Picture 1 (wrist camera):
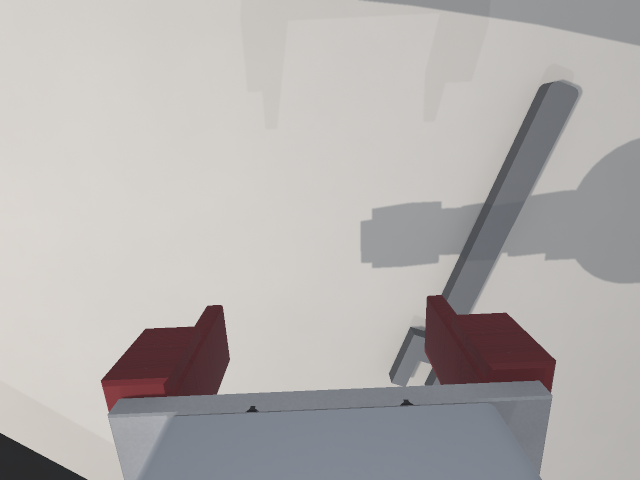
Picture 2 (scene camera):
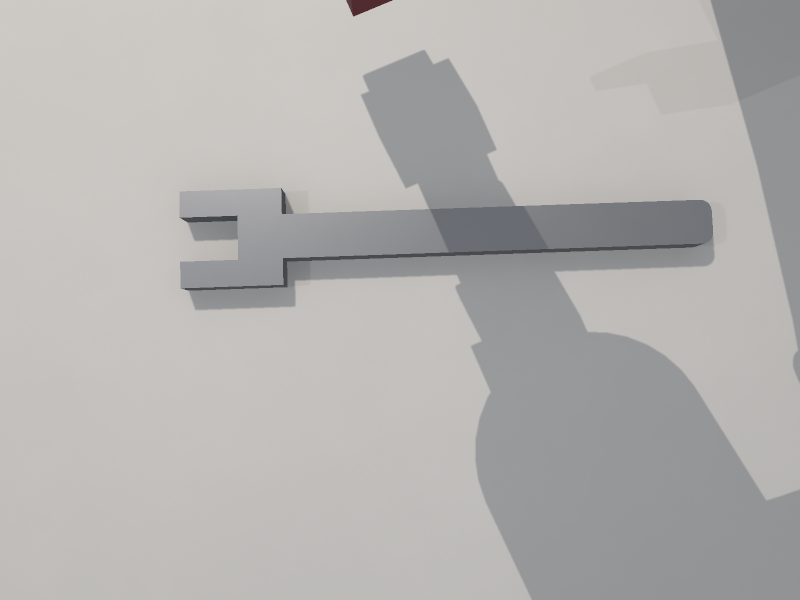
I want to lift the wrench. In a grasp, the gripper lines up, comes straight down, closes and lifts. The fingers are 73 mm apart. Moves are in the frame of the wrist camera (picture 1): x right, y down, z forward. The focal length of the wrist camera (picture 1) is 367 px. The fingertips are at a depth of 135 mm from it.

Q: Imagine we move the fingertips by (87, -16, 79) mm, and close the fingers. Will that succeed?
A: Yes

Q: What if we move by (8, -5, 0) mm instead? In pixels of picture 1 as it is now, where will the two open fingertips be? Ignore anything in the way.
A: (248, 319) and (447, 310)

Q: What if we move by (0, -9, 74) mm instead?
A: (259, 285) and (387, 279)

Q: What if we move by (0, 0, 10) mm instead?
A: (233, 327) and (418, 318)

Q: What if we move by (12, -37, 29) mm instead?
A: (269, 234) and (432, 226)
